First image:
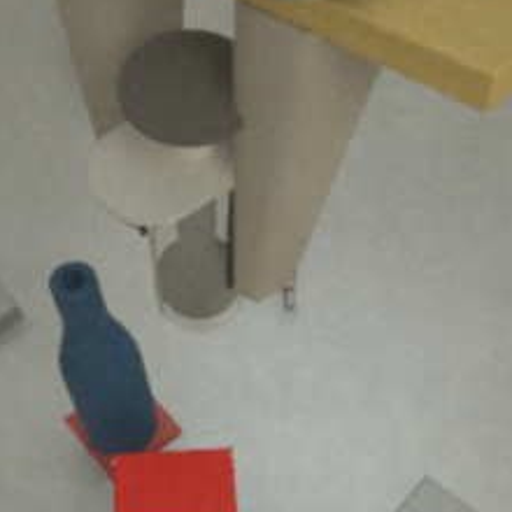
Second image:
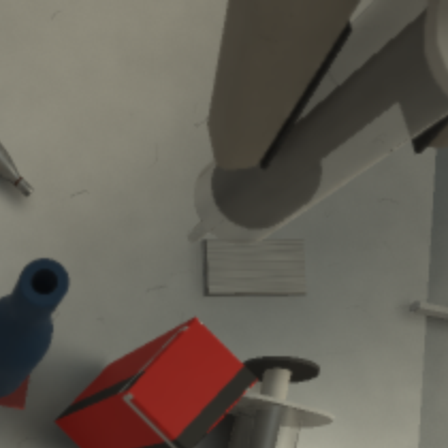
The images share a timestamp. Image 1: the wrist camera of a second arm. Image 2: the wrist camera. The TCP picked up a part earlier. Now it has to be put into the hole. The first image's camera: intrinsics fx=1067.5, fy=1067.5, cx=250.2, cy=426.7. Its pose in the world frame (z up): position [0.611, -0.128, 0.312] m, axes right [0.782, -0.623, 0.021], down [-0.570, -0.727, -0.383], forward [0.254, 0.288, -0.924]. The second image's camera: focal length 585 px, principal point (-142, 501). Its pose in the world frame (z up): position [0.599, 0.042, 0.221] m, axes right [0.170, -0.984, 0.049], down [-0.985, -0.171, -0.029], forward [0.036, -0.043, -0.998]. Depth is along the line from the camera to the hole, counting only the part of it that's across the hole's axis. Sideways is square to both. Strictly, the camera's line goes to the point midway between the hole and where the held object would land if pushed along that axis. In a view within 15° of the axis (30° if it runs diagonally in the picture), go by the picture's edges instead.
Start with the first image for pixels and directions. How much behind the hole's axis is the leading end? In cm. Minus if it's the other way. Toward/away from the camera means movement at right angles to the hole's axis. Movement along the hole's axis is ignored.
-2.35
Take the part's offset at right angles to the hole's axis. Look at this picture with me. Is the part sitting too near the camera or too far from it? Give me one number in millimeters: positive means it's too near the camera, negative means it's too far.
+23.5 mm
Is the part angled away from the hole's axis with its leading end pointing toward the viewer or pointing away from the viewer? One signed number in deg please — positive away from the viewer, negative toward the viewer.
5
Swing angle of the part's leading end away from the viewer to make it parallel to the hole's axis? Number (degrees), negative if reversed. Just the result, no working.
-5
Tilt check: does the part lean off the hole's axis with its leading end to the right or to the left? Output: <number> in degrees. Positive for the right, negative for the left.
-3
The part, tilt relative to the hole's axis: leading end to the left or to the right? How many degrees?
3° left
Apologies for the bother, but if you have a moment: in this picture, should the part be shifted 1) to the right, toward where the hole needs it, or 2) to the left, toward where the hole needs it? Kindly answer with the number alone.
2
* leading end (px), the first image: (202, 329)
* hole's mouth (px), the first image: (72, 279)
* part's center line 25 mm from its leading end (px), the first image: (199, 272)
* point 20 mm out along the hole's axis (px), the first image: (54, 228)
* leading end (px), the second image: (192, 236)
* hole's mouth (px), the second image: (44, 281)
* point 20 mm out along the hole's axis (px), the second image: (68, 240)
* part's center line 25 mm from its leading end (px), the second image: (270, 172)
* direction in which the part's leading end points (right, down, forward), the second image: [-0.03, 0.04, 1.00]
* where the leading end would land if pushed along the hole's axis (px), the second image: (192, 237)
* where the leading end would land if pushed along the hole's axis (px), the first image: (202, 330)
